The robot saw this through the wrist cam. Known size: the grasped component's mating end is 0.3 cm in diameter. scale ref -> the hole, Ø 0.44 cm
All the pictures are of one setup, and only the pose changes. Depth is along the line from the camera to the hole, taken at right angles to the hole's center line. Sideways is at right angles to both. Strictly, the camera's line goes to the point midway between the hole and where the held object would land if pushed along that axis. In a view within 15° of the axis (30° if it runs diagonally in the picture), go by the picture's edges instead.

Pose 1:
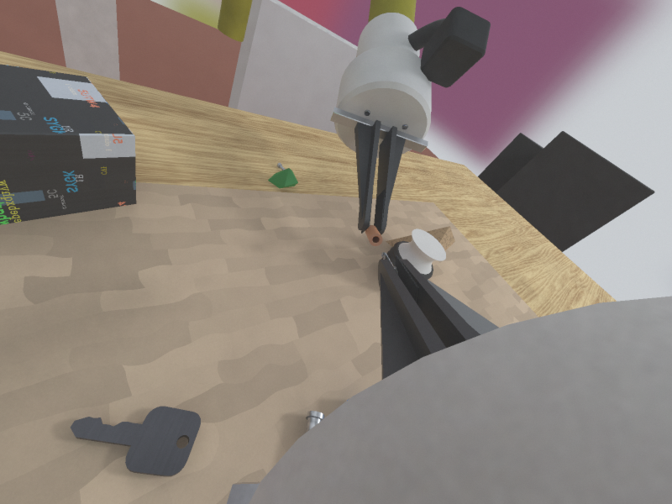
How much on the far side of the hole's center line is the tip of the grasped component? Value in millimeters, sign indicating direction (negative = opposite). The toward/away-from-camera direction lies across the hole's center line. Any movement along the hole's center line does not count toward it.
0
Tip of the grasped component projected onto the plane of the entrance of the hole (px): [375, 239]

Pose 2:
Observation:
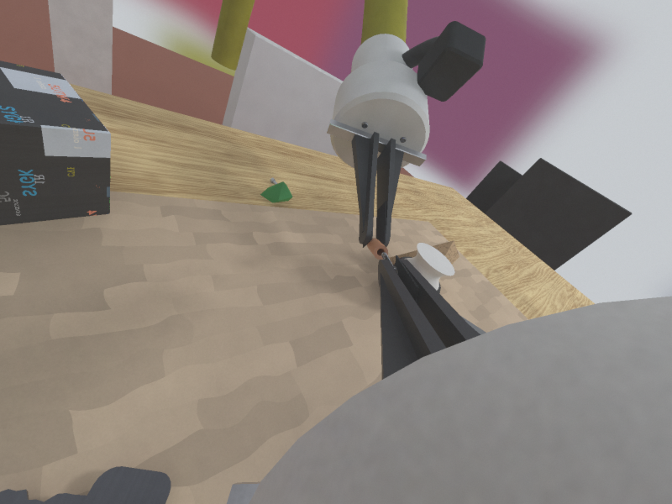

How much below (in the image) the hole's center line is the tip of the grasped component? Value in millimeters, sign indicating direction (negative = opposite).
-1
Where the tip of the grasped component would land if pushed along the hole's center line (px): [379, 250]

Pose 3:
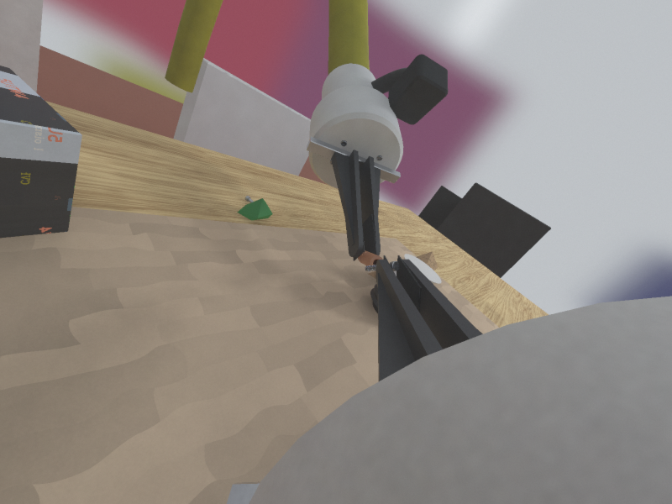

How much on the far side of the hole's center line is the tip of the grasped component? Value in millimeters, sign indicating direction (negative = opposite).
-8

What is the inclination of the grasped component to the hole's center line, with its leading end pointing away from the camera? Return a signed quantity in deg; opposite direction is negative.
-6
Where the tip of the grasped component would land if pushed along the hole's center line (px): [361, 265]

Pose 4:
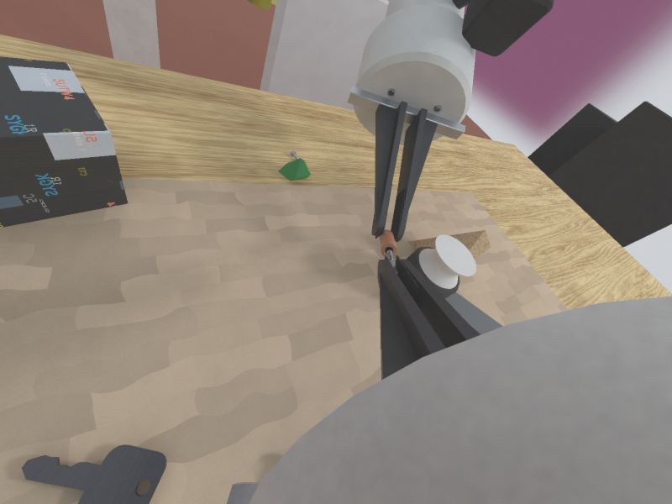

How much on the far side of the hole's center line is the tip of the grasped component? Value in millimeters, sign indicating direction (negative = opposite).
0

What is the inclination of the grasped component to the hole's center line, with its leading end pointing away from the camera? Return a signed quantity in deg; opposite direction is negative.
0
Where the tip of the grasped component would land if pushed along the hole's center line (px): [389, 251]

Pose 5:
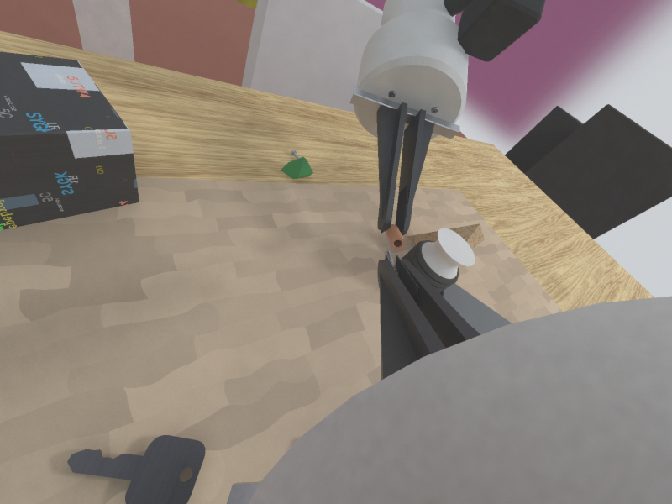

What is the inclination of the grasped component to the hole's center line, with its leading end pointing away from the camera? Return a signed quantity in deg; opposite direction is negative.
2
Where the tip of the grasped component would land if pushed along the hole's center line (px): [385, 244]

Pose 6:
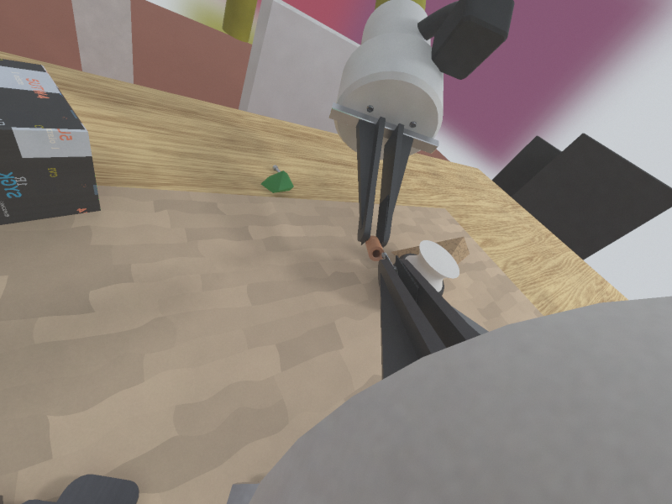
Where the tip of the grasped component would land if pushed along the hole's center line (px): [383, 253]
